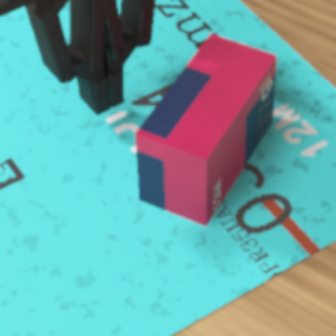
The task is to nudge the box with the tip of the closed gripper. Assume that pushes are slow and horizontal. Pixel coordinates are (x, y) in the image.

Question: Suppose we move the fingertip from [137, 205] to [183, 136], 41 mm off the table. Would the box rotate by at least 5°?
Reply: No
